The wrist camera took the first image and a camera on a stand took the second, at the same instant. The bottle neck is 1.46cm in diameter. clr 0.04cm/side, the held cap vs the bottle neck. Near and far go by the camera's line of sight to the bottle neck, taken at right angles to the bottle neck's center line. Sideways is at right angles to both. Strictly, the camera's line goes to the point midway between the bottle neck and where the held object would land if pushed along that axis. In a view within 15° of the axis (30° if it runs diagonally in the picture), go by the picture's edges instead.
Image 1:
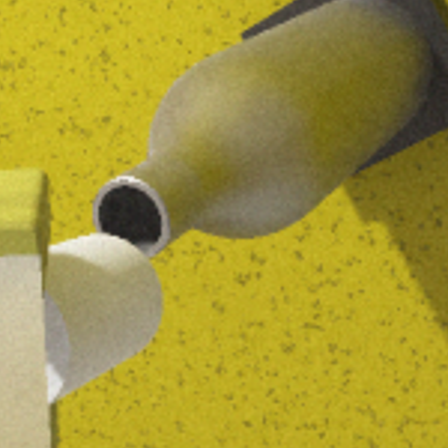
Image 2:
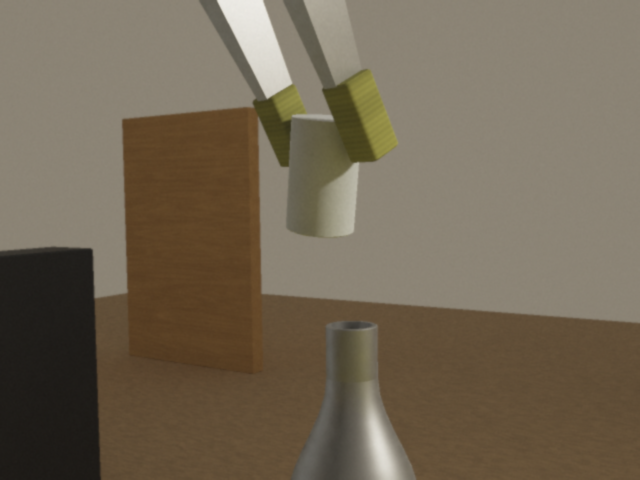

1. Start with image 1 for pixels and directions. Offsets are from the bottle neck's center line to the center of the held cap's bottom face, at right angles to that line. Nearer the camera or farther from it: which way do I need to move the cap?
Farther from it.
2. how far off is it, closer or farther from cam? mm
closer, 6 mm
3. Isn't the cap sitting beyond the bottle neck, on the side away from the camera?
No
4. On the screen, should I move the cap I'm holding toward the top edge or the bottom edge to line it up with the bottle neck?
top
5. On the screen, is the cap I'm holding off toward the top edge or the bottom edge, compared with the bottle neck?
bottom
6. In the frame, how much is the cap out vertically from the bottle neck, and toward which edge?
8 mm, toward the bottom edge
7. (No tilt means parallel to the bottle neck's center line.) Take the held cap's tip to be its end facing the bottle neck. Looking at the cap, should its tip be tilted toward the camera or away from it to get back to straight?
toward
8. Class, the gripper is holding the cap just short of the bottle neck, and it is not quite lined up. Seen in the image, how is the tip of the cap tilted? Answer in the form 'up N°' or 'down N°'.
down 6°
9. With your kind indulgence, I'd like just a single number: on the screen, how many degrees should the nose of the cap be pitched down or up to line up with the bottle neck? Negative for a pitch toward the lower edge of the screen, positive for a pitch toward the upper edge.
+6°
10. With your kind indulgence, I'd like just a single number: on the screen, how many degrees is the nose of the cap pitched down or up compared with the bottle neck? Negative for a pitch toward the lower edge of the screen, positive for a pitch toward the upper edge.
-6°
